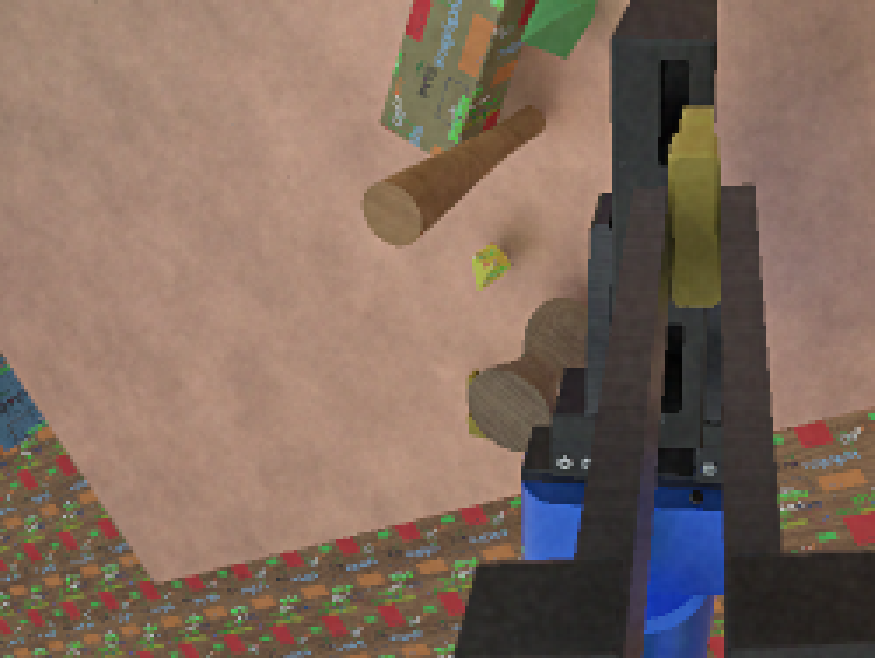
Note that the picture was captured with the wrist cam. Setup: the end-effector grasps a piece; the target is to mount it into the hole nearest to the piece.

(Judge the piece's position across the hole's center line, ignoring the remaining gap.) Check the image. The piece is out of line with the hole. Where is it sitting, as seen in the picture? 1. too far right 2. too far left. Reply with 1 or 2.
1

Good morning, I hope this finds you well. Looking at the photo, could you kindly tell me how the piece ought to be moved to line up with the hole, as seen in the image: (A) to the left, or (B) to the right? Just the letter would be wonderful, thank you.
A

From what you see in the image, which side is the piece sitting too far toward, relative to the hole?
The right

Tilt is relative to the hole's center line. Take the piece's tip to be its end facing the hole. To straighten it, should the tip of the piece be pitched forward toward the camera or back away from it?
The tip should be pitched forward toward the camera.

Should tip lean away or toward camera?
toward

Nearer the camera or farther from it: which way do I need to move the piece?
Nearer the camera.

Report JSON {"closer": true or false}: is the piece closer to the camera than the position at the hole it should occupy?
{"closer": false}

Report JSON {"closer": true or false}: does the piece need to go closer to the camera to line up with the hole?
{"closer": true}
